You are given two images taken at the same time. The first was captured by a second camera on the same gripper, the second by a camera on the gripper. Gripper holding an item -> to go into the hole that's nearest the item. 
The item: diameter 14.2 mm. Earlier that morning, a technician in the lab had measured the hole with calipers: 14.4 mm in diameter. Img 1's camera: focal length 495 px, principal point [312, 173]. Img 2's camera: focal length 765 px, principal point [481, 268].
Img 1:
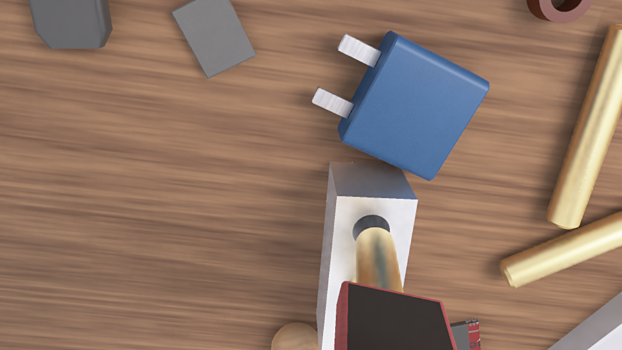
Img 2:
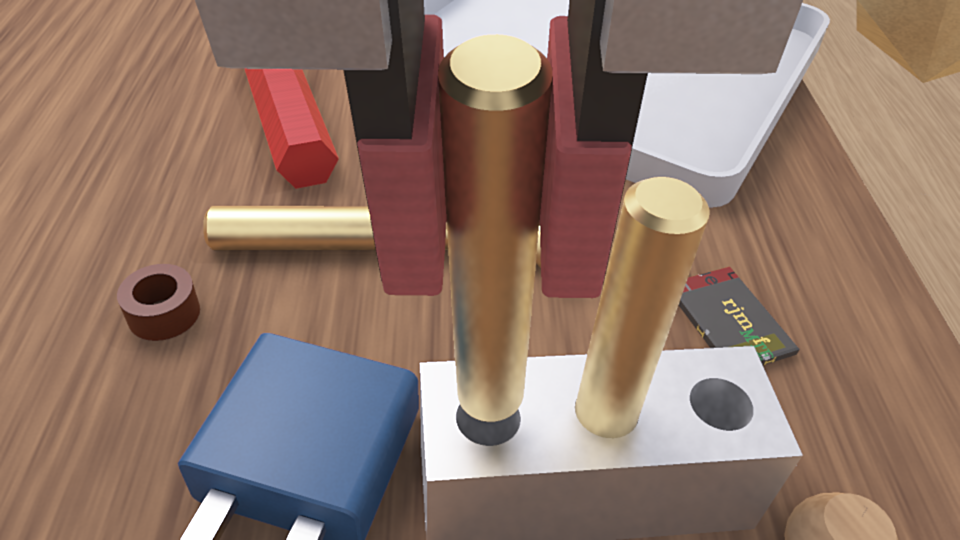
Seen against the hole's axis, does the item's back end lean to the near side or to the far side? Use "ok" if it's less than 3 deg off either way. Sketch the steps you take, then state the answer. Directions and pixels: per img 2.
Leading end at [490, 394]
50 mm back along its center line: [492, 245]
If it were straight, that would be at [508, 216]
The difference has a component of 28.1 px to the near side
At about 4.15 px/mm, that's 28.1 / 4.15 = 6.8 mm
Its back end leans asin(6.8 / 50) = 8° that way, so its leading end points to the far side
Final answer: Near side

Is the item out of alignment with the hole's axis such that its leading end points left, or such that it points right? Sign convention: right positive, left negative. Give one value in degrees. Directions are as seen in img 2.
+2
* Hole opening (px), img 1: [371, 231]
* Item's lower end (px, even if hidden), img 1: [374, 243]
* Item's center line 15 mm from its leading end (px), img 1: [376, 263]
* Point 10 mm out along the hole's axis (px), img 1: [375, 245]
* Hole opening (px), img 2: [488, 417]
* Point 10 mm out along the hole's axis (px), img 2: [490, 390]
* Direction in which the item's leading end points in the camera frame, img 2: [0.00, 0.60, 0.80]
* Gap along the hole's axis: 8.7 mm
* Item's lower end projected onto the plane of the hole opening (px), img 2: [488, 417]
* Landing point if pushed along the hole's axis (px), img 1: [371, 231]

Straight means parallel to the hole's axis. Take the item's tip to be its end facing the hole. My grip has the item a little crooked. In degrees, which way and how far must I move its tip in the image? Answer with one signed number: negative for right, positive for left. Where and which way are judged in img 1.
5°

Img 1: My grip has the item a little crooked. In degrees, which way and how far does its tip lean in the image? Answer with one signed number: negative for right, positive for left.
-5°

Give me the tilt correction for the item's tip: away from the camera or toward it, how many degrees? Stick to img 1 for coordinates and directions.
Toward the camera, 6°

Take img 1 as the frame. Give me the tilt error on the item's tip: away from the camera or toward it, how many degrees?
Away from the camera, 6°
